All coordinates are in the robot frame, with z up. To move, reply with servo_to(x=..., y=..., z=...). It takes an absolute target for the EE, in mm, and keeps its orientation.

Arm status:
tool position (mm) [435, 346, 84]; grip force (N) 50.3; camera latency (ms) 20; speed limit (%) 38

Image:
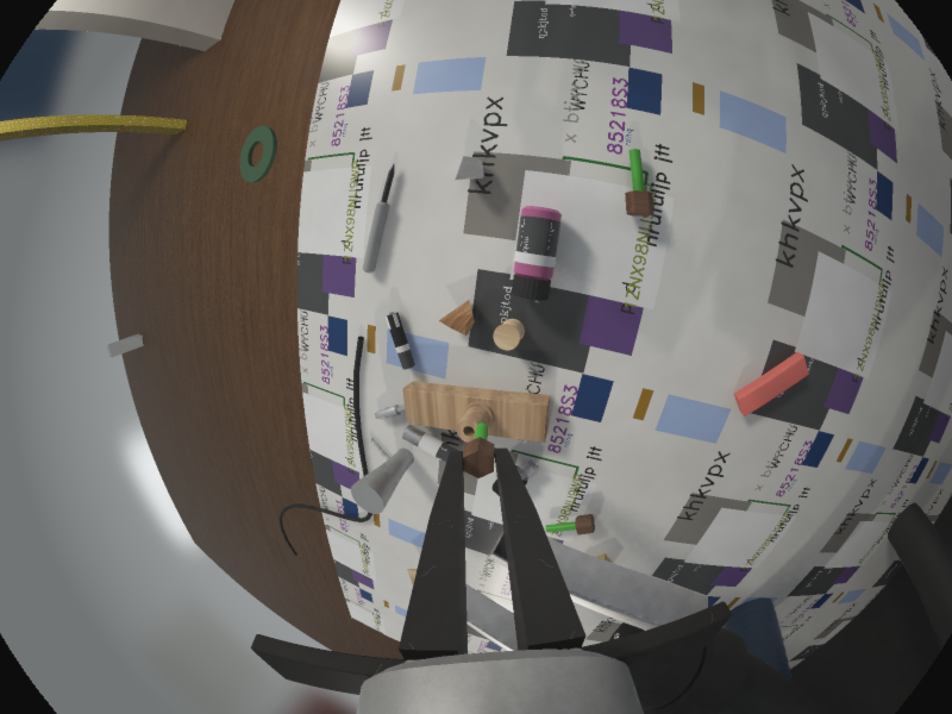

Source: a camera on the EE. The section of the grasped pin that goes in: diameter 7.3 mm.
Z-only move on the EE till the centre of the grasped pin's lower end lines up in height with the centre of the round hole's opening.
servo_to(x=435, y=346, z=71)
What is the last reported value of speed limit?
38%
